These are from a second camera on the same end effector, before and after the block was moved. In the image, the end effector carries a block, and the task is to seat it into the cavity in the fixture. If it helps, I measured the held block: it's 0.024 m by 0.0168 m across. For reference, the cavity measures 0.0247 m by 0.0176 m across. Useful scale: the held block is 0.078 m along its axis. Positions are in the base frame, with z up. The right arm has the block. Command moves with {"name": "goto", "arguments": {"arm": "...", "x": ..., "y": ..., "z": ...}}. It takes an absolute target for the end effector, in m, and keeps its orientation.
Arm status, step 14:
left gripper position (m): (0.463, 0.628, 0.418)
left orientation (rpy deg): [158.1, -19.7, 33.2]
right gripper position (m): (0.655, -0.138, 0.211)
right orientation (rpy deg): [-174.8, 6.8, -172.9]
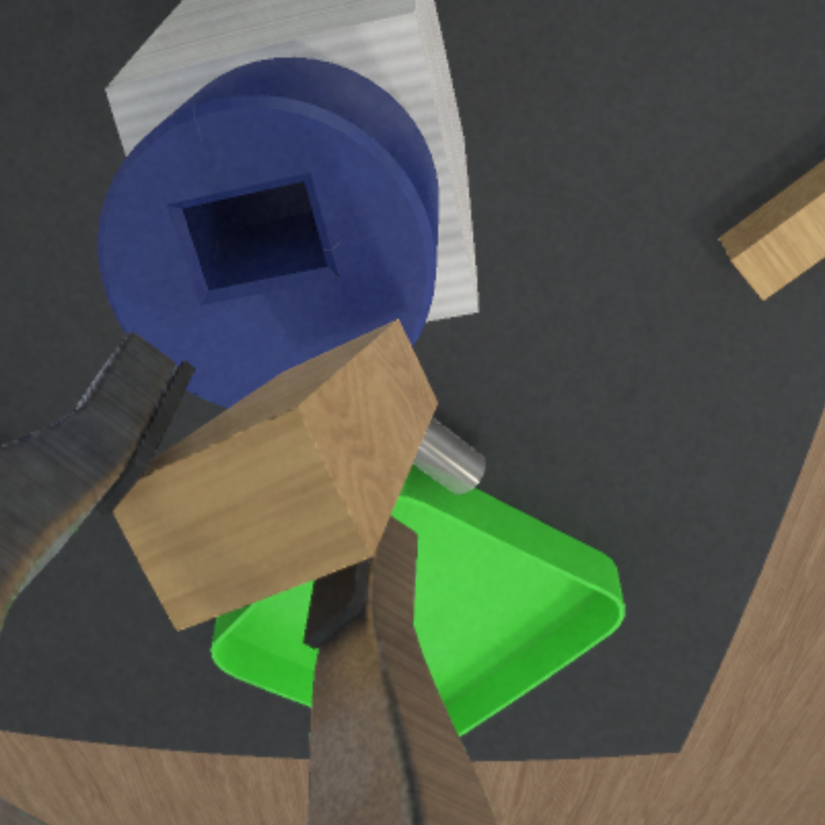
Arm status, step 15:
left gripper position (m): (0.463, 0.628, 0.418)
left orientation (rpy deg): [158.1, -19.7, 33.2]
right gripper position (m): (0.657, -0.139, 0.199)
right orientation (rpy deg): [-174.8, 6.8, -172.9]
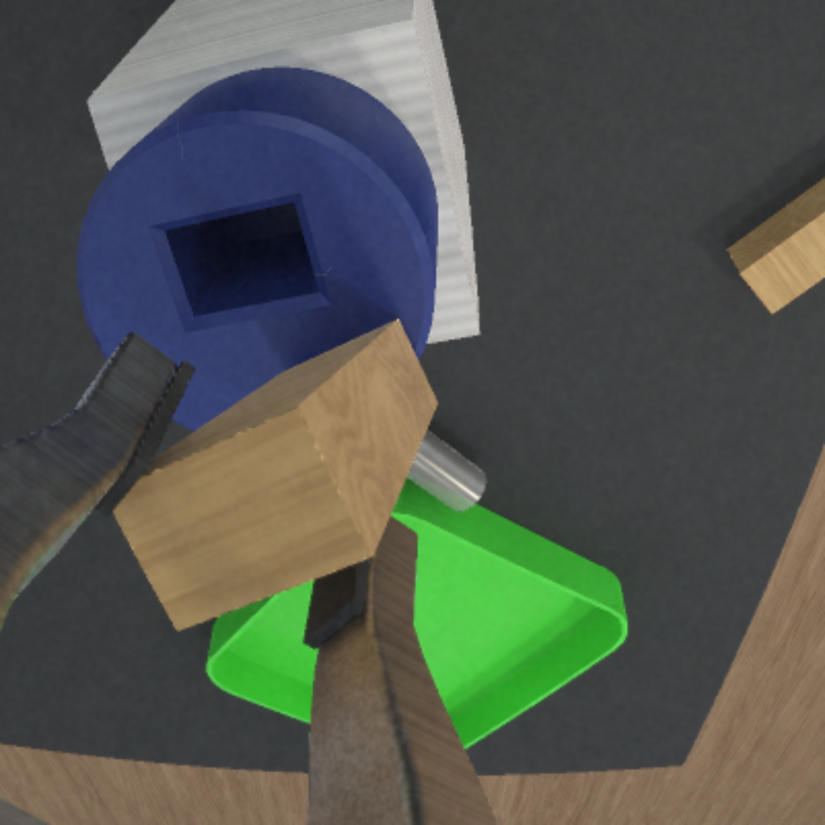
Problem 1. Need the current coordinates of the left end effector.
(0.463, 0.628, 0.418)
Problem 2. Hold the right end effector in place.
{"name": "goto", "arguments": {"arm": "right", "x": 0.657, "y": -0.139, "z": 0.199}}
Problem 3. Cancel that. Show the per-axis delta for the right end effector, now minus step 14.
(0.002, -0.001, -0.012)
